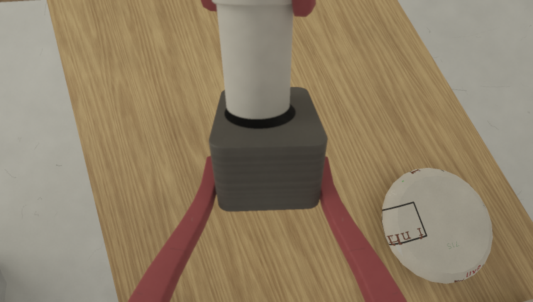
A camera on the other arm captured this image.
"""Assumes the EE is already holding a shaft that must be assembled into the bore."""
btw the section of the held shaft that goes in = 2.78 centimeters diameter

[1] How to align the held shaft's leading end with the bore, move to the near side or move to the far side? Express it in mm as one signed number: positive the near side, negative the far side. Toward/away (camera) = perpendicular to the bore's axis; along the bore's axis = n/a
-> 3
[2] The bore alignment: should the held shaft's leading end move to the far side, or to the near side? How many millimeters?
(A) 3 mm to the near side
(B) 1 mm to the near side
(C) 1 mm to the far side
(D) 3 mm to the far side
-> A
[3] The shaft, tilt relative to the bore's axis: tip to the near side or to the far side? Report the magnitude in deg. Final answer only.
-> 0°
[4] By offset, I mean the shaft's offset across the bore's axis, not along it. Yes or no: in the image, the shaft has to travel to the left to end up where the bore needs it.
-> No
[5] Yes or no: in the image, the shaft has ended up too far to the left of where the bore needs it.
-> Yes
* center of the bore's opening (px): (260, 111)
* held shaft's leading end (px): (258, 104)
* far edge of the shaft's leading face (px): (257, 92)
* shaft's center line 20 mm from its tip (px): (256, 58)
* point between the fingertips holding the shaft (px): (256, 10)
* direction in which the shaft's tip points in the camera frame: [0.01, 0.83, 0.56]
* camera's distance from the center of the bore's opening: 12.2 cm
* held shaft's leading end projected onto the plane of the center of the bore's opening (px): (258, 108)
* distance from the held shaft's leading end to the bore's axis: 3 mm
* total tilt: 0°
